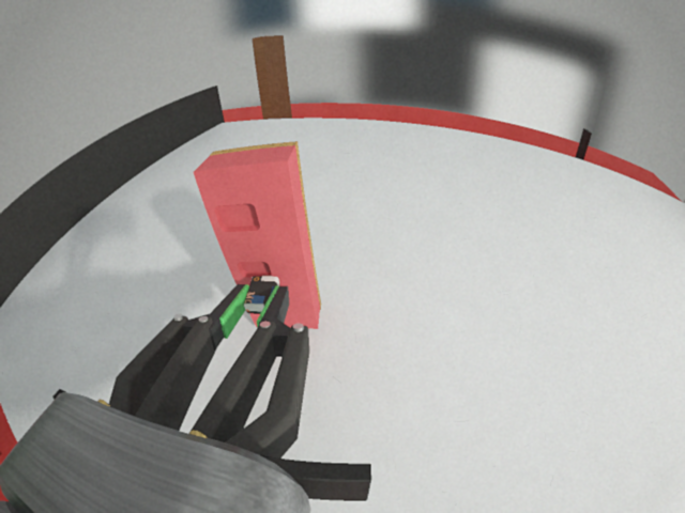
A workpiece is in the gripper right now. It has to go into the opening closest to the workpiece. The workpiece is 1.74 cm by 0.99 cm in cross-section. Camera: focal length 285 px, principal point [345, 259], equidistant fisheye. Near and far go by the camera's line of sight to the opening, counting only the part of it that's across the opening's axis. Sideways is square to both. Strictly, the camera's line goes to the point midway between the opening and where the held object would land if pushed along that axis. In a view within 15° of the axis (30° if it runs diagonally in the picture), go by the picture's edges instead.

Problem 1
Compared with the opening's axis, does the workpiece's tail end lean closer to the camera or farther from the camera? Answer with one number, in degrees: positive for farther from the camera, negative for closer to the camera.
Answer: 0
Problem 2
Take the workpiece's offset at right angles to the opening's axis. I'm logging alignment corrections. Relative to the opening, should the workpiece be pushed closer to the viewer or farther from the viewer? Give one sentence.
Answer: It should be pushed closer to the viewer.
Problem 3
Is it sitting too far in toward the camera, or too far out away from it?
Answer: Too far out away from it
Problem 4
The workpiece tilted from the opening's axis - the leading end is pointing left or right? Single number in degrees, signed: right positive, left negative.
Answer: 0
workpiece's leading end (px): [266, 281]
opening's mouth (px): [254, 269]
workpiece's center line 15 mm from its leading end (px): [261, 299]
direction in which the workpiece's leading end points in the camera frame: [0.02, -0.68, 0.73]
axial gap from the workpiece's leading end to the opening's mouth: 3.6 mm
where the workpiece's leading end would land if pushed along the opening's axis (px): [267, 276]
